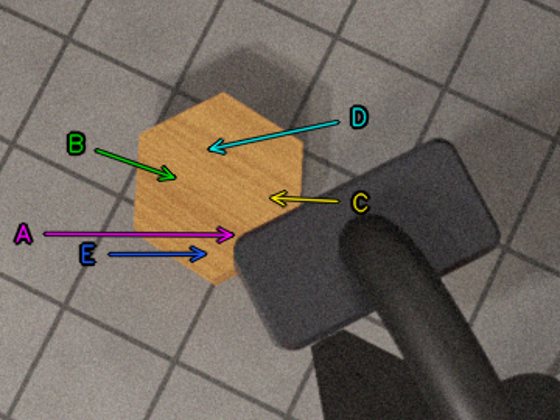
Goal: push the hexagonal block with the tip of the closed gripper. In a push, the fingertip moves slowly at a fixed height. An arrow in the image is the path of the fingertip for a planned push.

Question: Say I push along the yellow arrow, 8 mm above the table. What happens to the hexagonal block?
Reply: It slides along with almost no turn.
